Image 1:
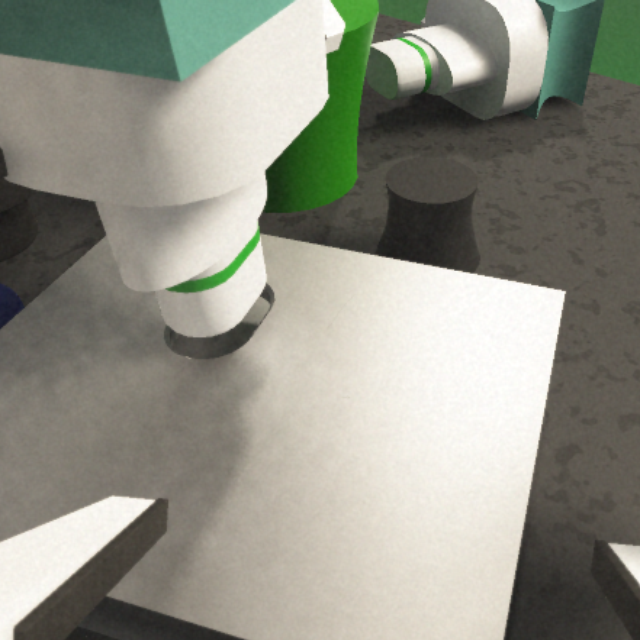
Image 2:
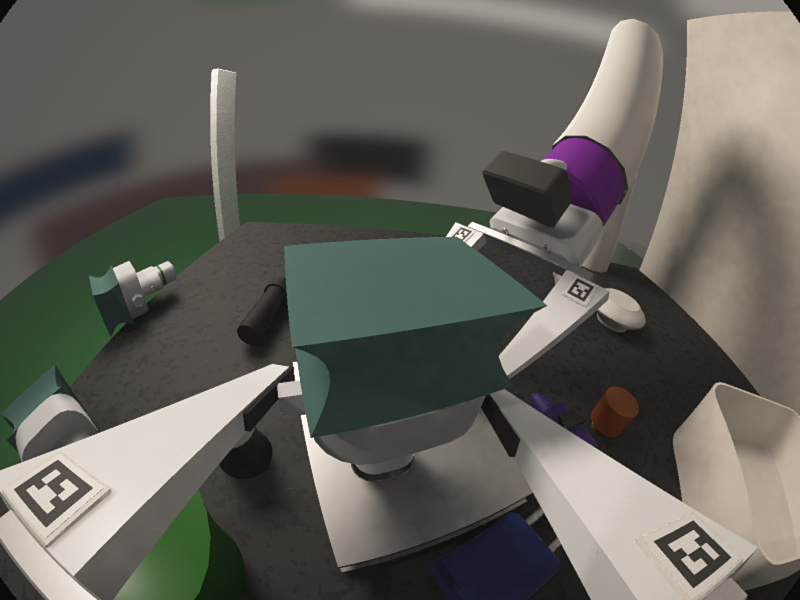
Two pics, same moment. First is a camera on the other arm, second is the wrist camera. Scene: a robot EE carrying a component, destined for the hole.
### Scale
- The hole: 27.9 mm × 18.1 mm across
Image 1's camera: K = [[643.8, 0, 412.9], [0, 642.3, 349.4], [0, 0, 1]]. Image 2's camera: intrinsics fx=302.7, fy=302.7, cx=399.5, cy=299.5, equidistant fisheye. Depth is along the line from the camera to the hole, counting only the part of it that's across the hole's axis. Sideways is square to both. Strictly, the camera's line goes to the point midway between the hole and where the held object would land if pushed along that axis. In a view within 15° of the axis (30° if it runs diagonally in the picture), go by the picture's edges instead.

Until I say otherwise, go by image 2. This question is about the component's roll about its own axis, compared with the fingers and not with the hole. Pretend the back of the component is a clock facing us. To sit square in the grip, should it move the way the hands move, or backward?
It should move the way the hands move, 23°.

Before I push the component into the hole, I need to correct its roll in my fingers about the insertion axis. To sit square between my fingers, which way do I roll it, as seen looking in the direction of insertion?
Clockwise
